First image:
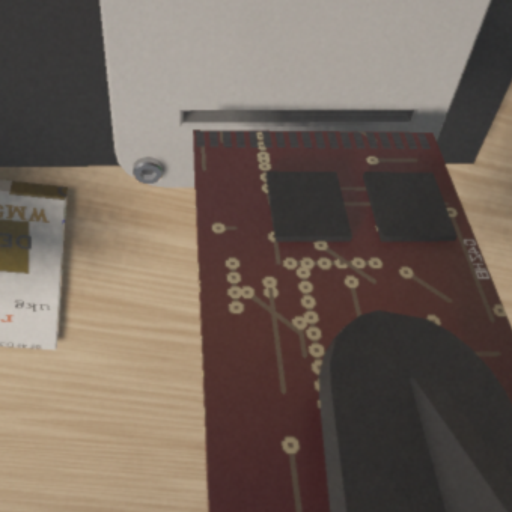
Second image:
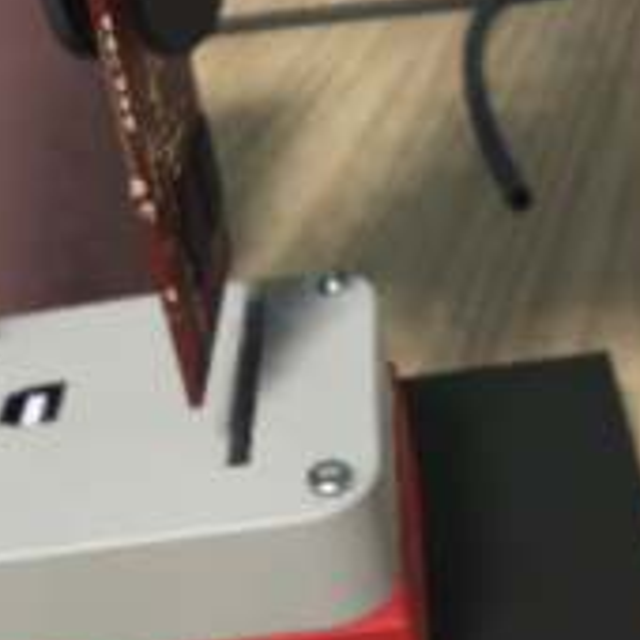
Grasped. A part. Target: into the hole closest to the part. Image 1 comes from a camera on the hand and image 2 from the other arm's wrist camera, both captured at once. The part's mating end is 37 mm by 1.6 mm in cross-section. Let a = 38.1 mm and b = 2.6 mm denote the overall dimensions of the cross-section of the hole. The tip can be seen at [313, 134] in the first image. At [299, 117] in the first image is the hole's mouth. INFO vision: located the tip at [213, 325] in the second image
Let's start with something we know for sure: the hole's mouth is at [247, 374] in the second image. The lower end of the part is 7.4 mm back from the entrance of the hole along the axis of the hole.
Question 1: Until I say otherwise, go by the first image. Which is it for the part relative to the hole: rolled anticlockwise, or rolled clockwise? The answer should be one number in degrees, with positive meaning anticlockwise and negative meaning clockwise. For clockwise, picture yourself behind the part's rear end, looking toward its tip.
-1

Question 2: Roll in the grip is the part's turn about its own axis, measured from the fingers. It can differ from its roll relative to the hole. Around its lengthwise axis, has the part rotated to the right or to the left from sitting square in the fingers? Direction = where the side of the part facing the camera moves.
Left

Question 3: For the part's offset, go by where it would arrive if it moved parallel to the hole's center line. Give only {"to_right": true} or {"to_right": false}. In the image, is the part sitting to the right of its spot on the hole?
{"to_right": true}

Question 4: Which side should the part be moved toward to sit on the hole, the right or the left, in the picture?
left

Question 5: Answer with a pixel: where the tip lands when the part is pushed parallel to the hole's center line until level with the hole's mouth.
[306, 103]

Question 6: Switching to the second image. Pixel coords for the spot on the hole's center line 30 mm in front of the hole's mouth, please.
[198, 161]

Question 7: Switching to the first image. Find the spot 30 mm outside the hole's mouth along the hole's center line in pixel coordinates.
[329, 263]

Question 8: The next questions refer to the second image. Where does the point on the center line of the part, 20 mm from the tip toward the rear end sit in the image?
[179, 182]

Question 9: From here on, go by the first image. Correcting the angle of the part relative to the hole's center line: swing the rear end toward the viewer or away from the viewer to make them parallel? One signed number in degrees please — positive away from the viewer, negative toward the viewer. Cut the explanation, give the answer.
0

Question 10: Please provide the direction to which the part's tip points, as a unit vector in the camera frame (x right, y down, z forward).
[-0.04, -0.75, 0.67]

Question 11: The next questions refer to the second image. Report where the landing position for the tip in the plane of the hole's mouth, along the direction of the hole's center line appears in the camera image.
[225, 373]

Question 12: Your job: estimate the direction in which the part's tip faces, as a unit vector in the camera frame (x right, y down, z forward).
[0.08, 0.80, 0.60]

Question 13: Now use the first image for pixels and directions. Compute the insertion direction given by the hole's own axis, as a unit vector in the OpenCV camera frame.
[-0.04, -0.75, 0.67]

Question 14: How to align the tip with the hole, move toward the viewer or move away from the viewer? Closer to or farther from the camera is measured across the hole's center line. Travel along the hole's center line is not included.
Away

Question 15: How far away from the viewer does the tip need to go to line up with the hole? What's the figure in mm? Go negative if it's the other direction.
3

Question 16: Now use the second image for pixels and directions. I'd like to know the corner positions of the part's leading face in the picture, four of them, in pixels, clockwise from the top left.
[222, 255], [233, 253], [203, 408], [190, 410]
